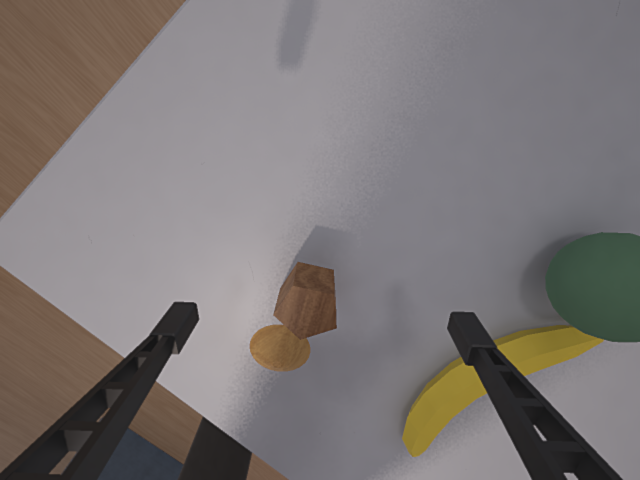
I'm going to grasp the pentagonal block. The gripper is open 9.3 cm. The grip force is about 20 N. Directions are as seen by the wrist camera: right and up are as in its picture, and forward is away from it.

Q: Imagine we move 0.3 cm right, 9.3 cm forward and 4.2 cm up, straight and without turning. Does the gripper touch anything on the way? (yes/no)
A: yes
